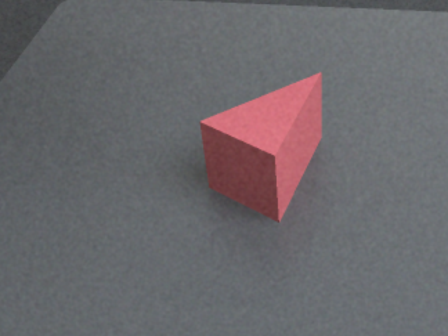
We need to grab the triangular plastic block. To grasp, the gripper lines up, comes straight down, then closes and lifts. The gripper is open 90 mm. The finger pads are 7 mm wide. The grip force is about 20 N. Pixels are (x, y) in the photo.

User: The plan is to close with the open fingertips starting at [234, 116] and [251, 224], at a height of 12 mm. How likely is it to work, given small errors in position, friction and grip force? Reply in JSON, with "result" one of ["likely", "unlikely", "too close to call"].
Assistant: {"result": "too close to call"}
